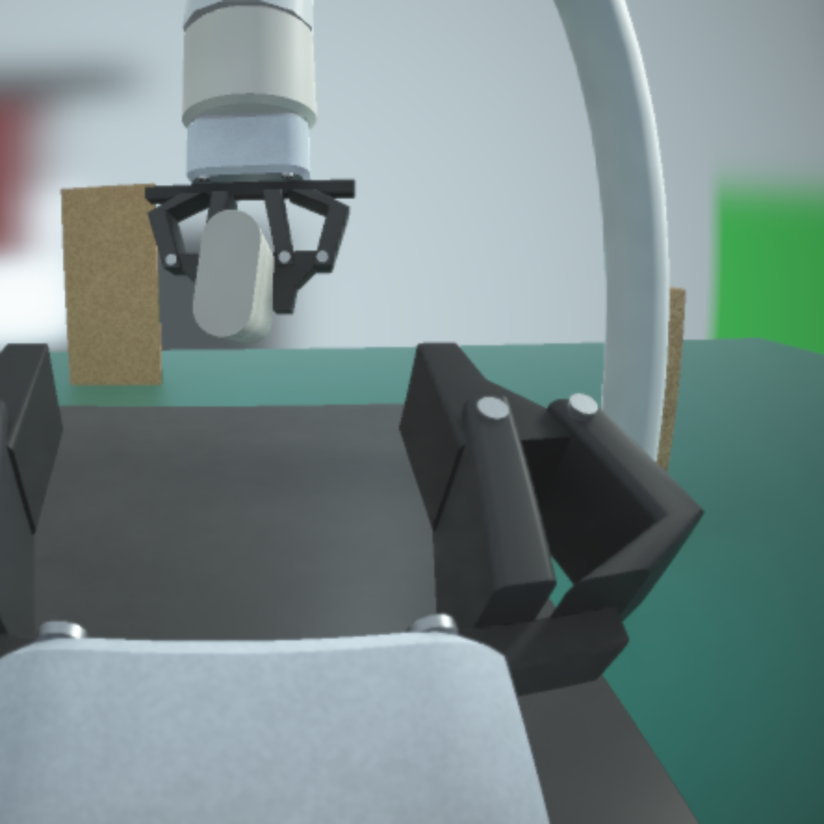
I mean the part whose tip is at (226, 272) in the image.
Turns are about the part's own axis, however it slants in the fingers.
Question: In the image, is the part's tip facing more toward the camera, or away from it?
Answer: toward
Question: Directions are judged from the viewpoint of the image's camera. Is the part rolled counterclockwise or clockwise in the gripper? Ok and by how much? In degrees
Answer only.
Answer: 7° clockwise
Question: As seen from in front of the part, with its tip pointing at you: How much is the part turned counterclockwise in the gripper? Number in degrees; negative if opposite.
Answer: -7
